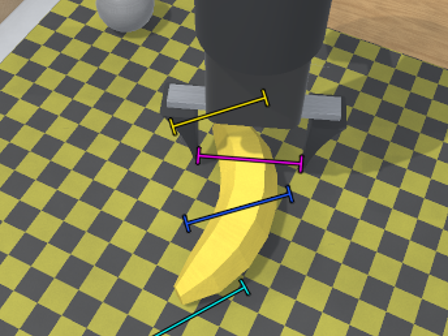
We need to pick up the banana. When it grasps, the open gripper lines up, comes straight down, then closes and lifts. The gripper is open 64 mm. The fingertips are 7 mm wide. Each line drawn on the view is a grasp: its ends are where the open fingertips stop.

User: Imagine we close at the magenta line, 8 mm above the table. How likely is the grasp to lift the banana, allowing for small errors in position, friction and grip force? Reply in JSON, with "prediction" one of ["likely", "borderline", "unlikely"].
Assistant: {"prediction": "likely"}
